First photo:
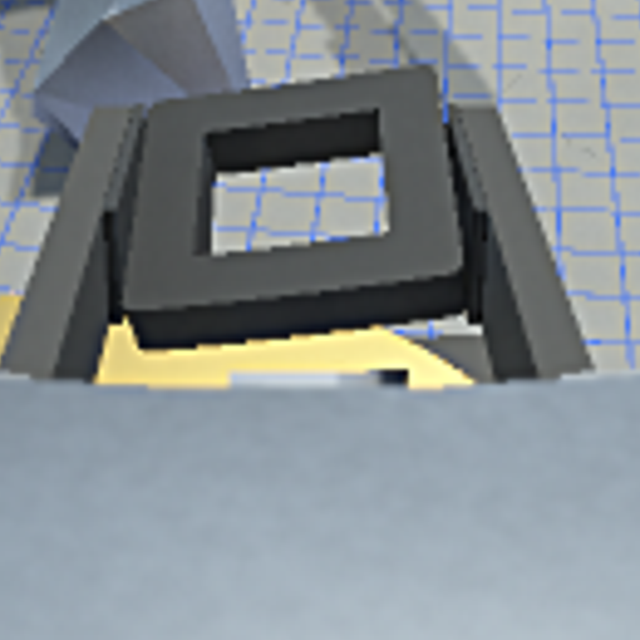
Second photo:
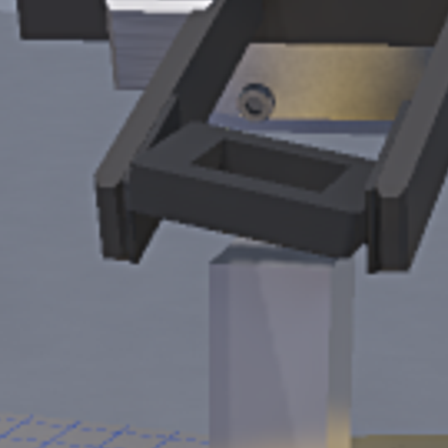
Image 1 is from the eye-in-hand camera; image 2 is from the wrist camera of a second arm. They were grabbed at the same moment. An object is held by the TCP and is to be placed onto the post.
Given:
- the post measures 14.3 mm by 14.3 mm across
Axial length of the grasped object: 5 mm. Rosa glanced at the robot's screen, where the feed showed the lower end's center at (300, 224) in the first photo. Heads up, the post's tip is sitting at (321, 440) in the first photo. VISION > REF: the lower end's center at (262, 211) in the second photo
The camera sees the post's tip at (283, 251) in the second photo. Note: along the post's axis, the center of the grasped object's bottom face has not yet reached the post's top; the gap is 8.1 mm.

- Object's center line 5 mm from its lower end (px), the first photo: (290, 179)
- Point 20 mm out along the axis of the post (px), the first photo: (324, 258)
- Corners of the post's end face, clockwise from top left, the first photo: (228, 372), (408, 369), (422, 512), (224, 516)
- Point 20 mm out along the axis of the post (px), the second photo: (286, 71)
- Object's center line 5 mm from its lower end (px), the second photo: (271, 165)
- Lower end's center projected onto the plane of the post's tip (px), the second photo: (262, 286)
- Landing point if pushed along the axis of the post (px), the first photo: (300, 293)
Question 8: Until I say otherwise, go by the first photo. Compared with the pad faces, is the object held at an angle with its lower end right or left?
Right
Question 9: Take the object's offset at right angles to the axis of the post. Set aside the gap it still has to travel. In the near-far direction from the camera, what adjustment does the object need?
Move it nearer the camera.
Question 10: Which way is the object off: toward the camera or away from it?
Away from the camera, 15.9 mm.
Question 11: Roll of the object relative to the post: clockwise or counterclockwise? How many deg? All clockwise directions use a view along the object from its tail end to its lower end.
Clockwise, 0.9°
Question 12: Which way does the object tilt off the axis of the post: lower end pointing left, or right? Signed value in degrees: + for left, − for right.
-9.9
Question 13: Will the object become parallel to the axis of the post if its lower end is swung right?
No
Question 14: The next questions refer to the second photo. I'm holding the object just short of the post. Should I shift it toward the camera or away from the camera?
I should shift it away from the camera.
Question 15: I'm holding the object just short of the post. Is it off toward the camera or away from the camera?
It's off toward the camera.
